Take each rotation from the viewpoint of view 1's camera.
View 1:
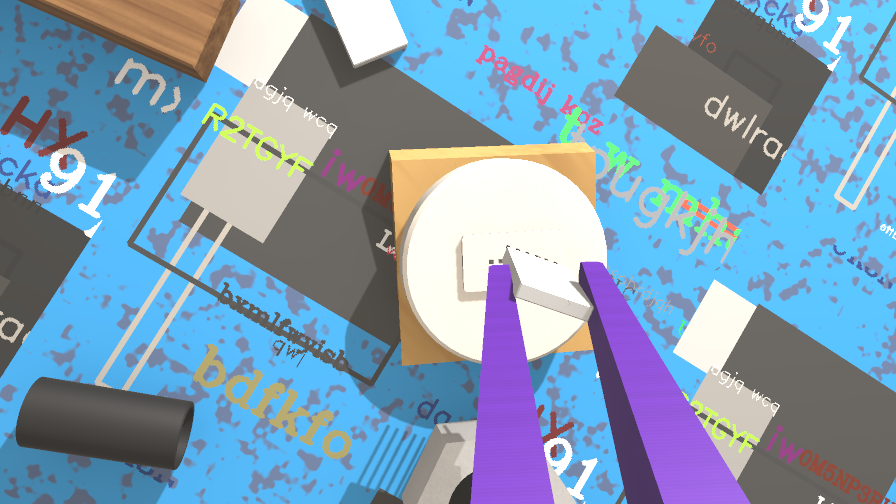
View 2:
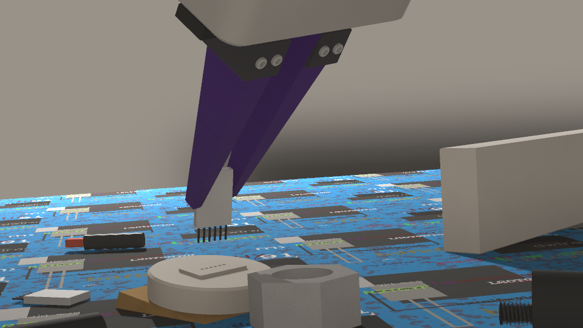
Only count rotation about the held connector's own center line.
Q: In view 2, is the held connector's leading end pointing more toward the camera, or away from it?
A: away

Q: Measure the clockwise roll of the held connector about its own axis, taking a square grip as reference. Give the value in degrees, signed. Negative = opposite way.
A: 22

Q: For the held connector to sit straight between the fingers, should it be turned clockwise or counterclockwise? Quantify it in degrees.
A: counterclockwise, 22°
